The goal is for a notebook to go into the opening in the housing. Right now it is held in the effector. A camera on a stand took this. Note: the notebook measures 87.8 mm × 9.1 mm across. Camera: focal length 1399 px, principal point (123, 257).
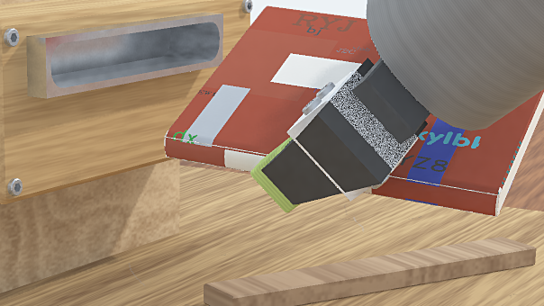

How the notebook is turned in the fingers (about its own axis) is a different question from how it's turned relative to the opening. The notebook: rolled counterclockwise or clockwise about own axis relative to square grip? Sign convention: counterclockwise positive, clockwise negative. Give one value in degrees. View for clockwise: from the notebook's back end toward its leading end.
0
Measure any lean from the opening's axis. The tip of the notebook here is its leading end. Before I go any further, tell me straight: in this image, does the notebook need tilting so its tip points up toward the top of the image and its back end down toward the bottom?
No
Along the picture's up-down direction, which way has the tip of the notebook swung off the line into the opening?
Upward
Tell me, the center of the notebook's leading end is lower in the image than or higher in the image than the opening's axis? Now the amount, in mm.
lower, 5.3 mm
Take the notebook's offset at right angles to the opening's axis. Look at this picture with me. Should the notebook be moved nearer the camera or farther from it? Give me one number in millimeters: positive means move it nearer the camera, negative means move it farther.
-3.9 mm
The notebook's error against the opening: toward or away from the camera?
Toward
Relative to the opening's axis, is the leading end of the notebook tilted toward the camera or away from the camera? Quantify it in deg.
toward, 13°
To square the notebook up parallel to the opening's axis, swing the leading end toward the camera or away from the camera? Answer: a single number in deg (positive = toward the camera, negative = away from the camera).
-13
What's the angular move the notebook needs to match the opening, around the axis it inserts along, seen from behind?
21 degrees clockwise
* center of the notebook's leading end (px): (219, 76)
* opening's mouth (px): (141, 52)
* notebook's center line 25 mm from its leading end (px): (295, 88)
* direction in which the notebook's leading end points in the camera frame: [-0.90, -0.19, 0.38]
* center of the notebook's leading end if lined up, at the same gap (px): (228, 60)
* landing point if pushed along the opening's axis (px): (133, 68)
